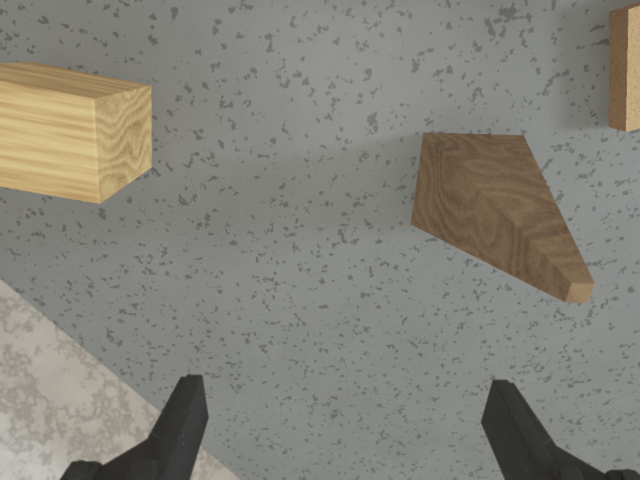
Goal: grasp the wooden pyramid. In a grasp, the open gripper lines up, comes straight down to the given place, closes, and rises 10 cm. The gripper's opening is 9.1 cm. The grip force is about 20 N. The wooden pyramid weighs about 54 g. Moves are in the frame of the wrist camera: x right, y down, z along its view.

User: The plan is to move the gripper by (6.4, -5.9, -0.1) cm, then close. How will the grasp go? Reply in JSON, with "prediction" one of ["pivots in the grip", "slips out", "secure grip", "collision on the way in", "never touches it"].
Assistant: {"prediction": "secure grip"}

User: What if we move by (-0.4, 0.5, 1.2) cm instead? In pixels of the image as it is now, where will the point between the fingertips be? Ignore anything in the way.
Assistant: (332, 398)

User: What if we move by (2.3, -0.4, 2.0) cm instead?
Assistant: (403, 365)
